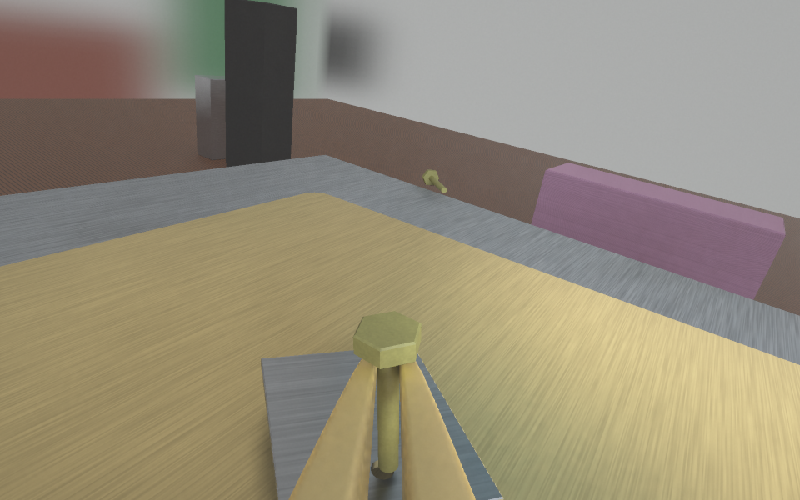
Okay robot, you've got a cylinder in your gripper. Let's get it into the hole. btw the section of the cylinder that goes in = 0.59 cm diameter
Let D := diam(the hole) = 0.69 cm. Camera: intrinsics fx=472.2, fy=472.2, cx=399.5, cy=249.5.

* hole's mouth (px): x=382, y=469
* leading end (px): x=388, y=464
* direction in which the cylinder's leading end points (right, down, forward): [-0.01, 0.91, 0.41]
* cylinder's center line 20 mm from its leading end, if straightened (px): x=397, y=411
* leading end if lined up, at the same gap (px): x=383, y=463

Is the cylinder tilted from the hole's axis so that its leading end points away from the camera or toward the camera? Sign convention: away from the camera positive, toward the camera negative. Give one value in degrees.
1

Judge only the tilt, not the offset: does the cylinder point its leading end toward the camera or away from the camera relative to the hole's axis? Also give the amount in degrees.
1° away

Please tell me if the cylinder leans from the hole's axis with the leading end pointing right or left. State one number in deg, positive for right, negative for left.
7

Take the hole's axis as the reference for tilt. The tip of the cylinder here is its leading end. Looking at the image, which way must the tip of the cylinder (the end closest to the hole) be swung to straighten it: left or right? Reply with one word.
left

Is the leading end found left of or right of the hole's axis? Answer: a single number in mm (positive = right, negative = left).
1.4

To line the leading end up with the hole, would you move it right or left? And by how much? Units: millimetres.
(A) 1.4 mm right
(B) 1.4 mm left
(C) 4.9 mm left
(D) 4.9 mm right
B
